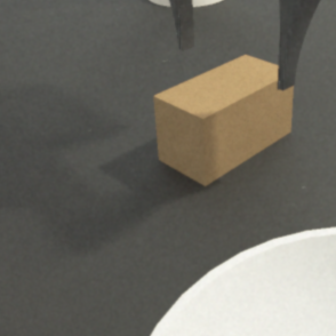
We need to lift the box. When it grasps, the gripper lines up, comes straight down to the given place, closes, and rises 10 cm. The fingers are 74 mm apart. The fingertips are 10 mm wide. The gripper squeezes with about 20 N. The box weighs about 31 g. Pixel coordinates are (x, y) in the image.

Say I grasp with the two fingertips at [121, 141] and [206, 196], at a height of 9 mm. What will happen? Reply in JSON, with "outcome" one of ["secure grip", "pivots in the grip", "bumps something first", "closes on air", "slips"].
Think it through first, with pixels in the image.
Way in: clear.
Between the pads: nothing. They close 7 mm to the side of it.
Answer: {"outcome": "closes on air"}
